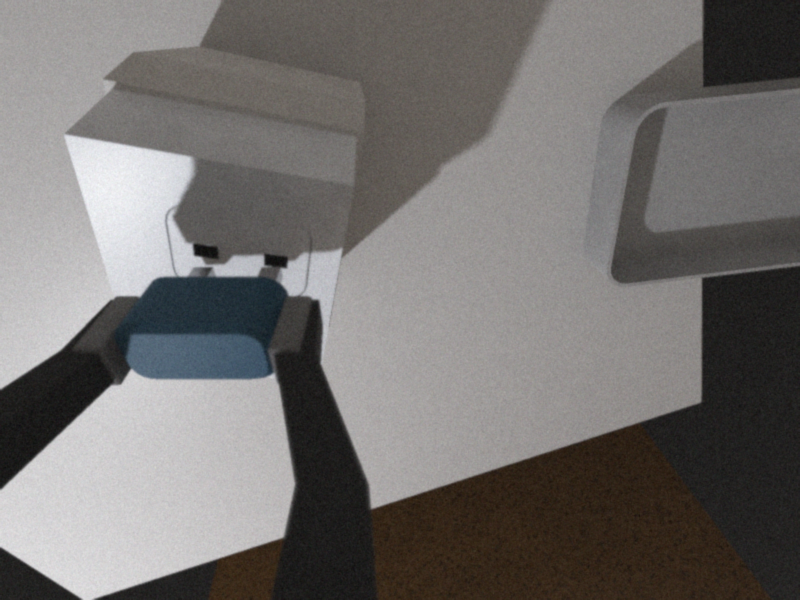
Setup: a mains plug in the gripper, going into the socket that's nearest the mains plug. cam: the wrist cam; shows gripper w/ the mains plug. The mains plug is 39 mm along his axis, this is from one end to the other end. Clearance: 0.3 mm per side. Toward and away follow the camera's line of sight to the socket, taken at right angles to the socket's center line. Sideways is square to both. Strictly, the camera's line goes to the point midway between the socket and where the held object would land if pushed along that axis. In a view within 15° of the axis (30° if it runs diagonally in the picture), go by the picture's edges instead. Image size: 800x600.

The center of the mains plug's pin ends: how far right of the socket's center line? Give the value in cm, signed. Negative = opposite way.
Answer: 0.07
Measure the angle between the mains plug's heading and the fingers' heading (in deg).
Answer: 0°
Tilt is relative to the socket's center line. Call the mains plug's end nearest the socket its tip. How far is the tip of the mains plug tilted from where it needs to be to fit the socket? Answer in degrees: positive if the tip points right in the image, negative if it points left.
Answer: +6°
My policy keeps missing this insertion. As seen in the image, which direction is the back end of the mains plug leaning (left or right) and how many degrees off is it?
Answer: Left, 6 degrees
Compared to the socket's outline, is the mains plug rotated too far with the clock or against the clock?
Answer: against
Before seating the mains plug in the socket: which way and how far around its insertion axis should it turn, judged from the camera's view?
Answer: clockwise 13°
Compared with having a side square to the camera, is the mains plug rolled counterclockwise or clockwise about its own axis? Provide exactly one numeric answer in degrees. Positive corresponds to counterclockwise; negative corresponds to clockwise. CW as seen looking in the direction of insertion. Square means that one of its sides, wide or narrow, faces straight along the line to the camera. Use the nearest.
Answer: 33
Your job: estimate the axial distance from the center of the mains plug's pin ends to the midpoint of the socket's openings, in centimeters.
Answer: 0.35 cm
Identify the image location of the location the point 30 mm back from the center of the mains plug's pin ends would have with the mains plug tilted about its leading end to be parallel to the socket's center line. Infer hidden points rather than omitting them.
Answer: (216, 343)
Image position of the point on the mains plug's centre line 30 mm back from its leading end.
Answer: (207, 333)
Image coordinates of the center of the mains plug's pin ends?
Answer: (239, 271)
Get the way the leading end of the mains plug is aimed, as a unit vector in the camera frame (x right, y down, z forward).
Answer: [0.00, -0.61, 0.79]
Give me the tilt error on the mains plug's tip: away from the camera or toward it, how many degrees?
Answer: Away from the camera, 6°
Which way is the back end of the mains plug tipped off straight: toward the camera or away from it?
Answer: The back end is tipped toward the camera.
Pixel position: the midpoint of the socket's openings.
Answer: (241, 256)
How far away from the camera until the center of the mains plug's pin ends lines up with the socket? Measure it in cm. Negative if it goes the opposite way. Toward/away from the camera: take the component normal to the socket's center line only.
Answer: -0.33
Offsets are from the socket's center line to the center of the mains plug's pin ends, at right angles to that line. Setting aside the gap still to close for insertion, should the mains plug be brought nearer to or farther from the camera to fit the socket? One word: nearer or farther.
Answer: nearer
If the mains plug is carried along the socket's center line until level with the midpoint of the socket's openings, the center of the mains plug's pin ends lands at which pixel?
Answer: (241, 263)
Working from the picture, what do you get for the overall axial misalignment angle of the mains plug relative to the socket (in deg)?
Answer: 8°
